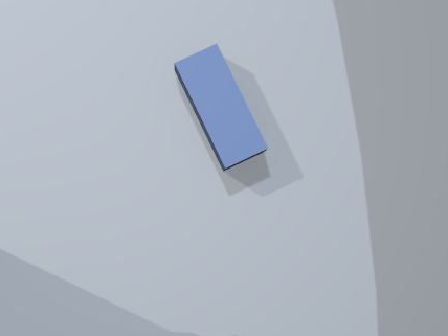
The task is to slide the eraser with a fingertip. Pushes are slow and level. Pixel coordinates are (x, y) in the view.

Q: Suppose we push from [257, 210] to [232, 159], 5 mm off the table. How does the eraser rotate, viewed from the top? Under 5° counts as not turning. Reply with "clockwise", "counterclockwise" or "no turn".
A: no turn
